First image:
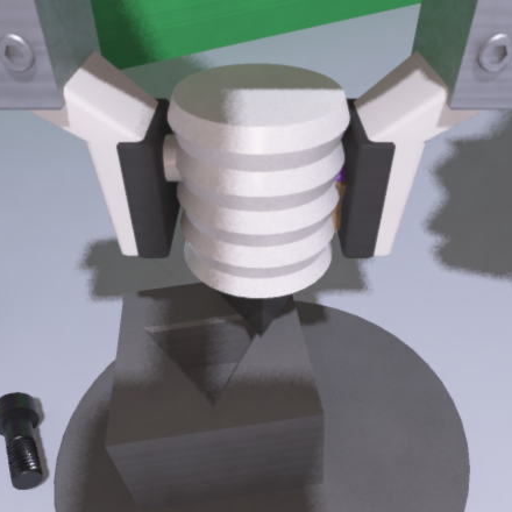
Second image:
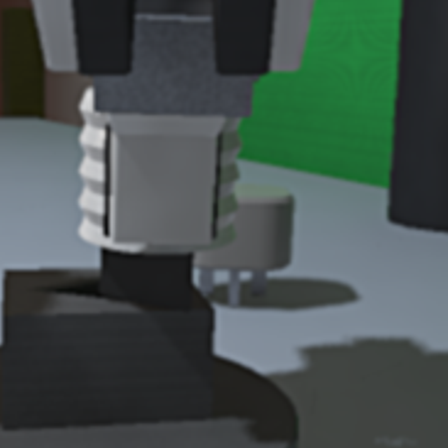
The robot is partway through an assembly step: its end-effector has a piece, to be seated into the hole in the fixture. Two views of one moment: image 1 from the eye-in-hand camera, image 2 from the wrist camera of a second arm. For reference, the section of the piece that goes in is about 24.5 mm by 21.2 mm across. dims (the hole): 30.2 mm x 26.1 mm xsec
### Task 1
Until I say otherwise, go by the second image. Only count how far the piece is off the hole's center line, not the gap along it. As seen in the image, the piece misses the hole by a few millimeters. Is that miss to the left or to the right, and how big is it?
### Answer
To the right, 14 mm
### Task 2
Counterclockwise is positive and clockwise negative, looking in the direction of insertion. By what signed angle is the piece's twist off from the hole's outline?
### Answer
-2°
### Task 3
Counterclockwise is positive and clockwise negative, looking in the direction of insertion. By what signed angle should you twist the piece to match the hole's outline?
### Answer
+2°
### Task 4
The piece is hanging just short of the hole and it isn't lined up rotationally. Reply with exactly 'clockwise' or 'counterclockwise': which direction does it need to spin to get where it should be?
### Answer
counterclockwise
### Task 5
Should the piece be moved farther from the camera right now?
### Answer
Yes
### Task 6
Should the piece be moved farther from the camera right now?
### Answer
Yes
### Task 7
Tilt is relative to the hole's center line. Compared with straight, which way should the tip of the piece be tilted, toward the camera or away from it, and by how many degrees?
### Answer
Toward the camera, 5°
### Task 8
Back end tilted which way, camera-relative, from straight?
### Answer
Toward the camera.
